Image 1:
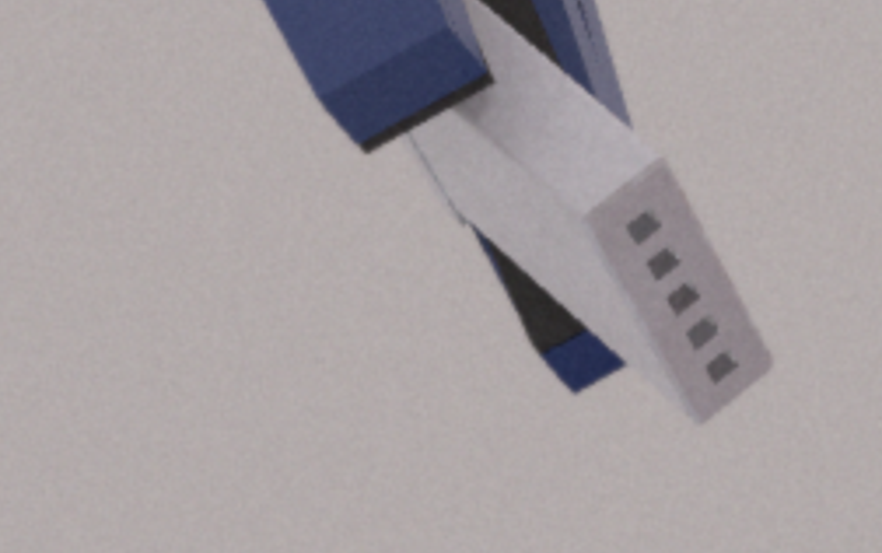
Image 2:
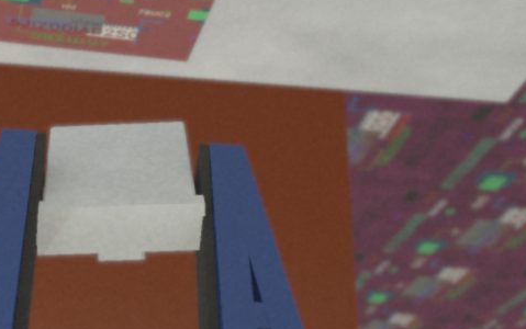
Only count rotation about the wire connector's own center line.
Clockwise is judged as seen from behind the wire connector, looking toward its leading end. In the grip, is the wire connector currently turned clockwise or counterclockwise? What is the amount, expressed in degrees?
6.7° counterclockwise
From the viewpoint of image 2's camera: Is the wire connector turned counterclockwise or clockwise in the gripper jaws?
counterclockwise
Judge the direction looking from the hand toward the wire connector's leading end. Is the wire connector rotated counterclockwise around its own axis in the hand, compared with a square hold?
yes
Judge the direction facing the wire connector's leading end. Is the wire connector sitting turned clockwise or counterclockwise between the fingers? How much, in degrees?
6.7° clockwise
